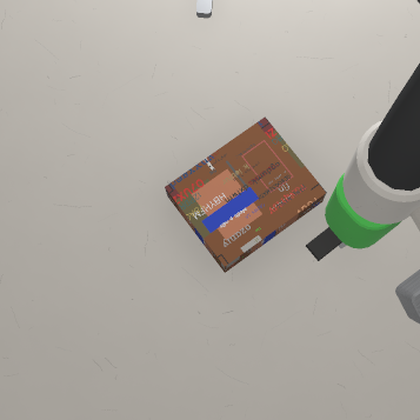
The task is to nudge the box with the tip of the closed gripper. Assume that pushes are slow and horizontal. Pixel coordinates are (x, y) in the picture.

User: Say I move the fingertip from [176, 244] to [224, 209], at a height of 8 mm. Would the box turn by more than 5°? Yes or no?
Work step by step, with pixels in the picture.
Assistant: In the picture, it goes mostly right.
The center of mass is at [245, 194].
The push's line passes through the center of mass.
Pushing right, through the center of mass, slides it with almost no turn.
Answer: No
